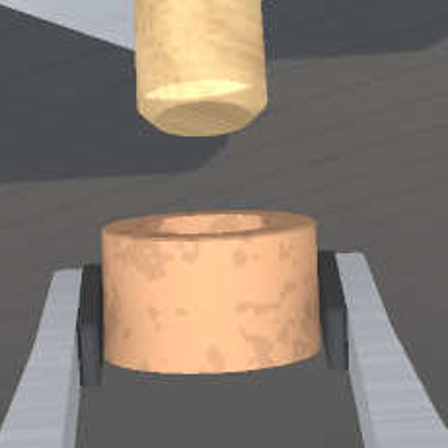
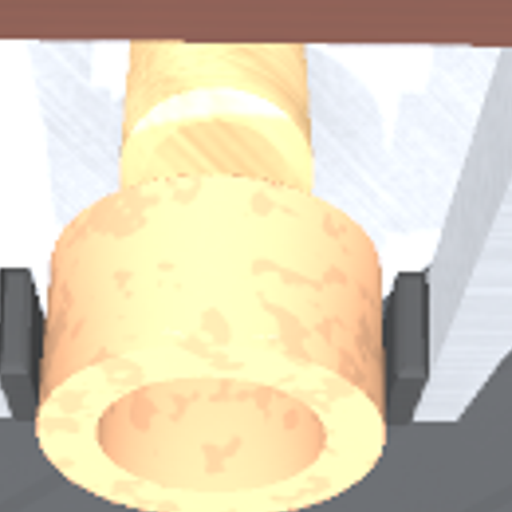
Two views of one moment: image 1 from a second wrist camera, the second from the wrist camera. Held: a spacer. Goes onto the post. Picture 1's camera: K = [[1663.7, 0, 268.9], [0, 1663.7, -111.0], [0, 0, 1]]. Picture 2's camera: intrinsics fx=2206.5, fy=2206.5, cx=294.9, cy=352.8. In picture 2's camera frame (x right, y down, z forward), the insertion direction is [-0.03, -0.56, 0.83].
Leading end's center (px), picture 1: (208, 223)
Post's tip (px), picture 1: (203, 119)
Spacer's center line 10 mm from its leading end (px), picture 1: (211, 314)
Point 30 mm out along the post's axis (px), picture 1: (216, 385)
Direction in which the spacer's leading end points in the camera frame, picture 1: [-0.03, -1.00, 0.07]
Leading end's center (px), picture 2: (216, 271)
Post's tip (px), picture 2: (216, 186)
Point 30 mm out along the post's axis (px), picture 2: (214, 413)
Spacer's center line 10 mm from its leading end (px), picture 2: (212, 389)
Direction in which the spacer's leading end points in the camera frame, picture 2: [0.01, -0.85, 0.53]
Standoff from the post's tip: 12.3 mm
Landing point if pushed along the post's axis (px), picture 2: (217, 186)
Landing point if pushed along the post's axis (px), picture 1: (203, 119)

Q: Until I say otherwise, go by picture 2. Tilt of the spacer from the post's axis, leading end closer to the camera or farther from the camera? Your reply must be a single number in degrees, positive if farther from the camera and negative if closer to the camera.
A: -24

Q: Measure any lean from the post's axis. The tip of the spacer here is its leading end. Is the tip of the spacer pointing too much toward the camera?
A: Yes

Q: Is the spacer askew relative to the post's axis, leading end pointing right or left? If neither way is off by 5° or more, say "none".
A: none
